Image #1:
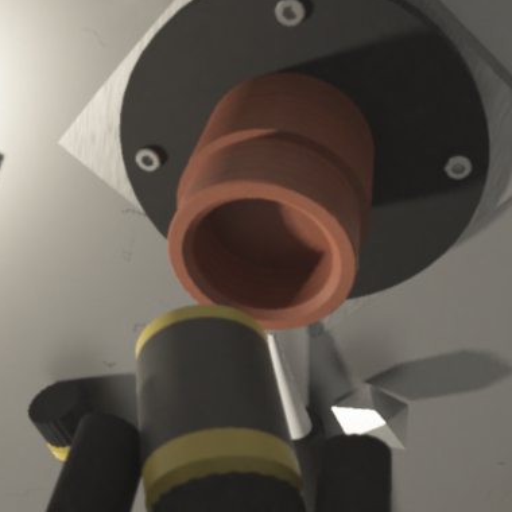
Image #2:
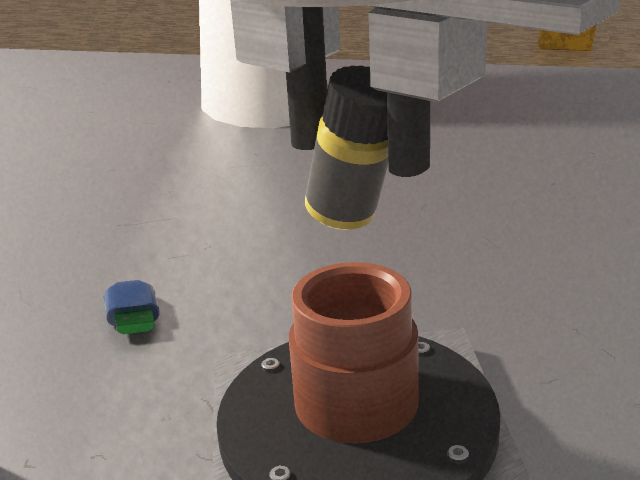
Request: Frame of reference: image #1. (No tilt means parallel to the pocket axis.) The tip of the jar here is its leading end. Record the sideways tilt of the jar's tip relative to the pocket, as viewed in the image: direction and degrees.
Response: Left, 17°
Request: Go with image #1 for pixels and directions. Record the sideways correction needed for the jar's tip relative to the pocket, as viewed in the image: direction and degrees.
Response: Right, 17°
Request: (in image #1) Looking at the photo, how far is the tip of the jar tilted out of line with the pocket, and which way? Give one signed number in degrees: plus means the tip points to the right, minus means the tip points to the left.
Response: -17°
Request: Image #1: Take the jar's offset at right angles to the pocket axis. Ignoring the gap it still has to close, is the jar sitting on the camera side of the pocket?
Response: Yes
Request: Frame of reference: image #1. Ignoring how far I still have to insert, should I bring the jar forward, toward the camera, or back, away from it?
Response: I should bring it back.
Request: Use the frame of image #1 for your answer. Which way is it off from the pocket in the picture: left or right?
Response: Left
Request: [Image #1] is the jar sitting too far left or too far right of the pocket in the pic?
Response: too far left
